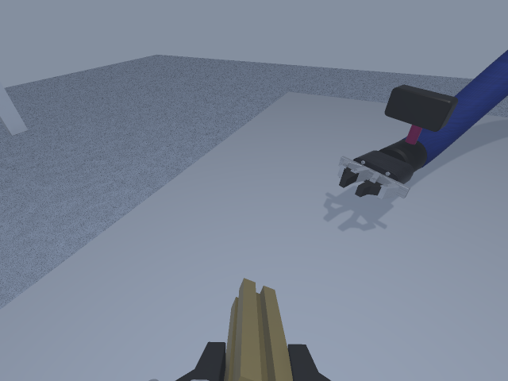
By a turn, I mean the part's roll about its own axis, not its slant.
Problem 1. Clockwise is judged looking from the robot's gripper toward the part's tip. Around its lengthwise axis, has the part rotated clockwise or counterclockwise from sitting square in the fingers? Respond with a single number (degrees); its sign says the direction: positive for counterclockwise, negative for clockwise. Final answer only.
-22
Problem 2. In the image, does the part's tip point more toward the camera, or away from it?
Away
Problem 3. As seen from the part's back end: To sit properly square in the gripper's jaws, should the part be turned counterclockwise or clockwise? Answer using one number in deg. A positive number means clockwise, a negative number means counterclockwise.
-22
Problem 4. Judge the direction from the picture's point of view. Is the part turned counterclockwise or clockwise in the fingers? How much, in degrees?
Clockwise, 22°
